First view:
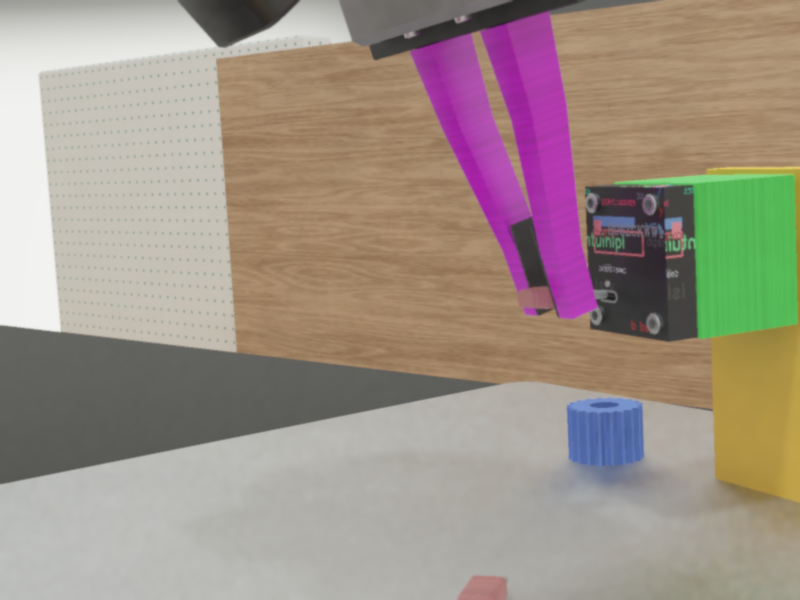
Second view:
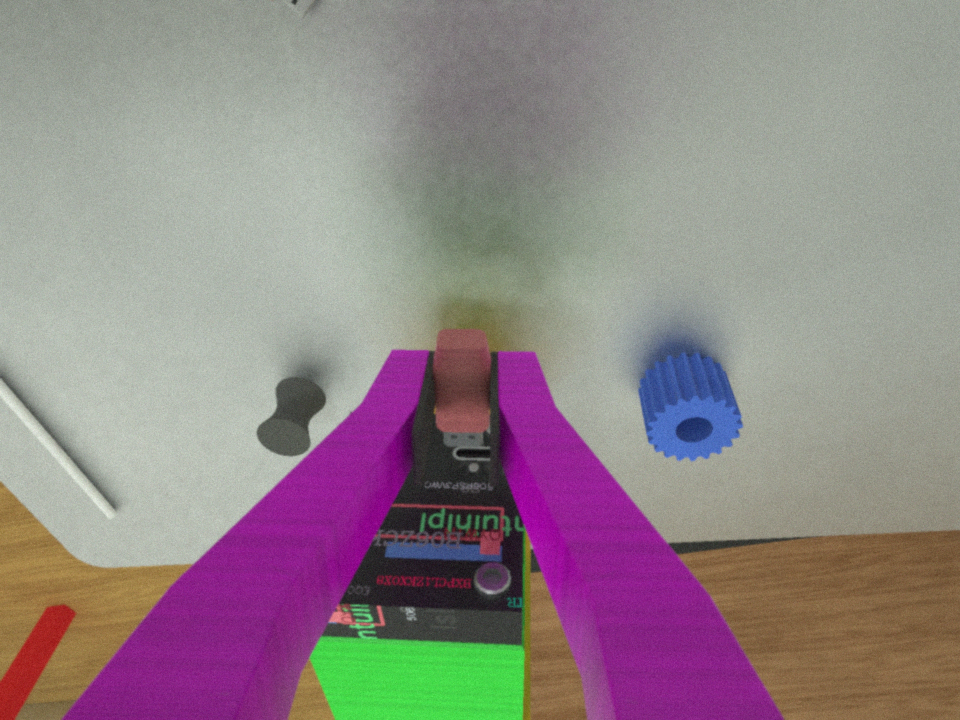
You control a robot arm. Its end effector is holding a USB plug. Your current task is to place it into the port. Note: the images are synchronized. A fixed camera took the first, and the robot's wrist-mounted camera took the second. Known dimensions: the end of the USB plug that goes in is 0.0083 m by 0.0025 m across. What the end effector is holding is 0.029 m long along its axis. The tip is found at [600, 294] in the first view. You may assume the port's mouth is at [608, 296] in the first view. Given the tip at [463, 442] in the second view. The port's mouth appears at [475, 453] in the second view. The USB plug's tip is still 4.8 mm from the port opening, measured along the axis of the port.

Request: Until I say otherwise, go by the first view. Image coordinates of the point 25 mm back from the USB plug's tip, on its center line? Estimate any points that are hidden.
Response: [536, 298]

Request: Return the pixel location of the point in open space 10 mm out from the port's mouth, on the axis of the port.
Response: [584, 299]

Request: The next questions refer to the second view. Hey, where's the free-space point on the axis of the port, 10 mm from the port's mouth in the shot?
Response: [473, 421]

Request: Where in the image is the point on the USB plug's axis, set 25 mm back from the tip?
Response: [461, 356]

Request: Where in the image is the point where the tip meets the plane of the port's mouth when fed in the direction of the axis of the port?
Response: [464, 457]

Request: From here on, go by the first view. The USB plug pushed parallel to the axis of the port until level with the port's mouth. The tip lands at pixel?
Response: [612, 292]

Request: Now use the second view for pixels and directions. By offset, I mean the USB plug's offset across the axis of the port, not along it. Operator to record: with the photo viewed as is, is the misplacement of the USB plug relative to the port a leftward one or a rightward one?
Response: Leftward

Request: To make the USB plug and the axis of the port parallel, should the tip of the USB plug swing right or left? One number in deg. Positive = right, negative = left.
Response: 2

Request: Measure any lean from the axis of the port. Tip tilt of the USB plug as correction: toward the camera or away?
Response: As correction, the tip should be tilted 3° toward the camera.

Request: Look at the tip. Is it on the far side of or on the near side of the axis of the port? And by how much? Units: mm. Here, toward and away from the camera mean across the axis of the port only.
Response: near side, 1.1 mm

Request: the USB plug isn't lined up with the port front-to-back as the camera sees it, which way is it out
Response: forward, toward the camera
